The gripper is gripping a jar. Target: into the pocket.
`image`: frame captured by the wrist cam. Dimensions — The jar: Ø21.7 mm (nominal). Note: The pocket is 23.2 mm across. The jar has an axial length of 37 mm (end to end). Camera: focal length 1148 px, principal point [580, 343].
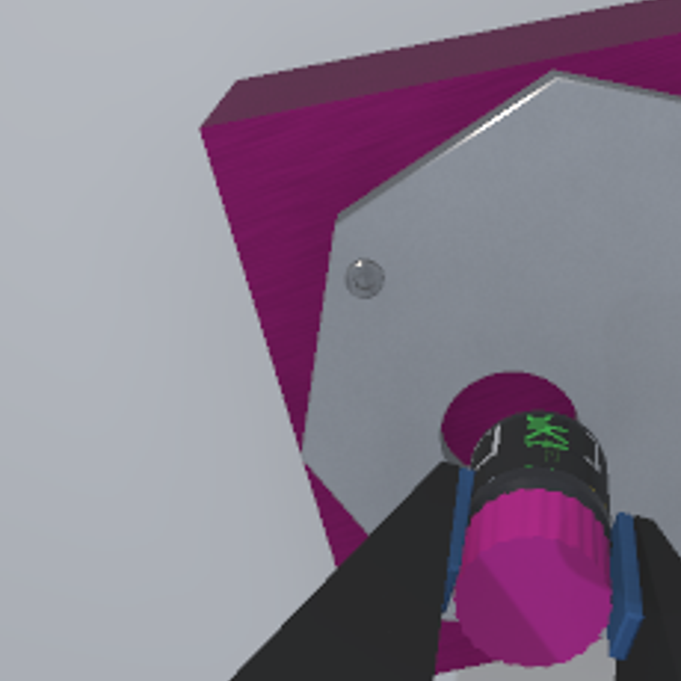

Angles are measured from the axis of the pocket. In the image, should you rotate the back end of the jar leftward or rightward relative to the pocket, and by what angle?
Rightward, 6°
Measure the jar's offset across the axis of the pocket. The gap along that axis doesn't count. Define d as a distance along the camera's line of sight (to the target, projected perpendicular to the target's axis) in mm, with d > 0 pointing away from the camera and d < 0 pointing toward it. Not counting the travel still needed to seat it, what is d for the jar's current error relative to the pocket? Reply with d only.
1.8
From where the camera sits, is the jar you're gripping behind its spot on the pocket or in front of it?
Behind
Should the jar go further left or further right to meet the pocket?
left
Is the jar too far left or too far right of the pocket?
right
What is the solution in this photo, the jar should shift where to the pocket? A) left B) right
A
